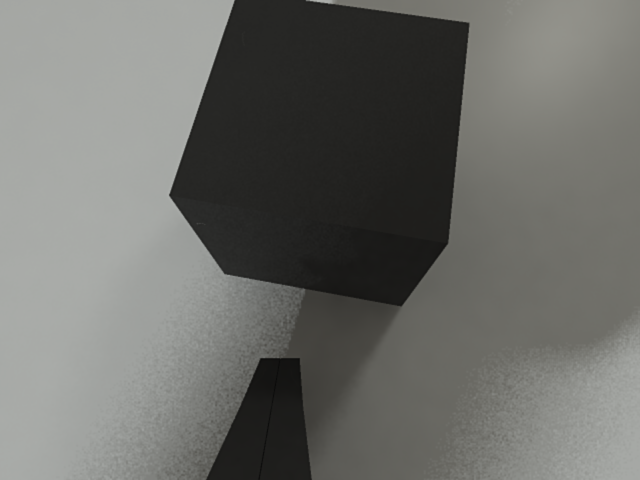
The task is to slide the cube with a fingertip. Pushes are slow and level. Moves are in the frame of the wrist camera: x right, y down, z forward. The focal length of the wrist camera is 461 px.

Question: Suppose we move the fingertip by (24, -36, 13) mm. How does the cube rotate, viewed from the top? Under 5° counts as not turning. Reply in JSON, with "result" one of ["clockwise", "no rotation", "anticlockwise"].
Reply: {"result": "anticlockwise"}

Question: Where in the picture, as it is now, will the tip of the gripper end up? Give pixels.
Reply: (375, 236)

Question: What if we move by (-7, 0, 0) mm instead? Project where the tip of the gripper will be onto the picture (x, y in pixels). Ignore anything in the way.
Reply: (253, 382)
